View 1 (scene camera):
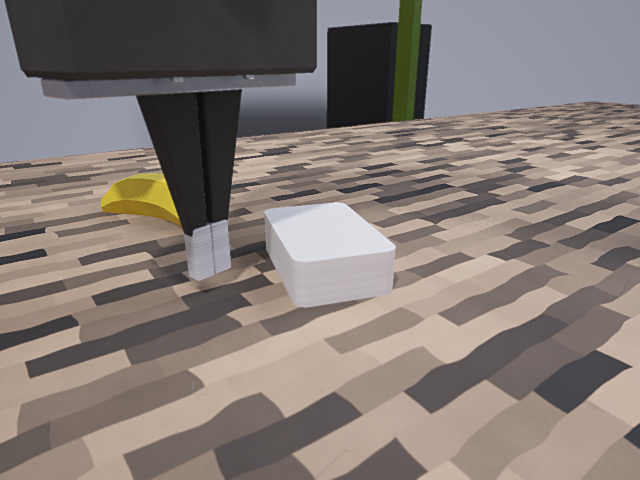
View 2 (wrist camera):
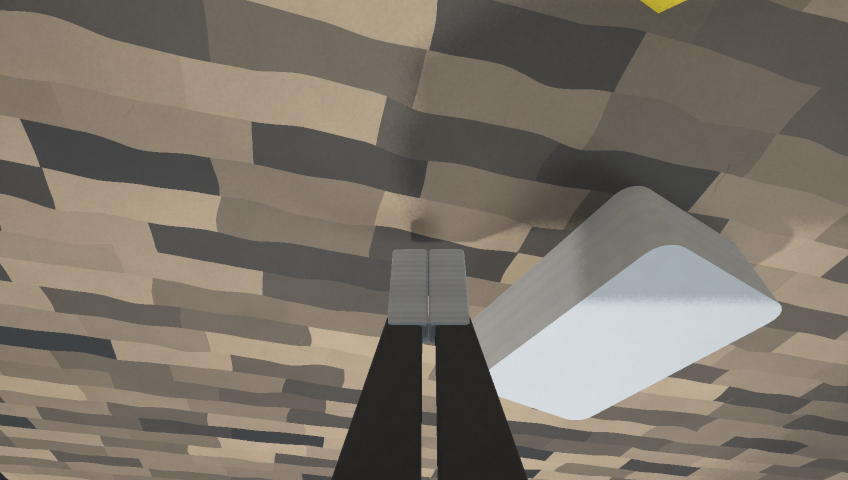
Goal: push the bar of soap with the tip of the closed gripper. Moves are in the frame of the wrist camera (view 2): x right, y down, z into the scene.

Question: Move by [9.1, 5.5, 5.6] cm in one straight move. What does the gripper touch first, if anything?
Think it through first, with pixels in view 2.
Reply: Path of the gripper's tip: [428, 258] to [651, 387]
Height above the table: 0.9 cm to 0.5 cm
After 2.5 cm, a finger hits the bar of soap at [528, 341].
Answer: The bar of soap

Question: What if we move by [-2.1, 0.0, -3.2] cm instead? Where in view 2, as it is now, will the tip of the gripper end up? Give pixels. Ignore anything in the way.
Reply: [330, 265]
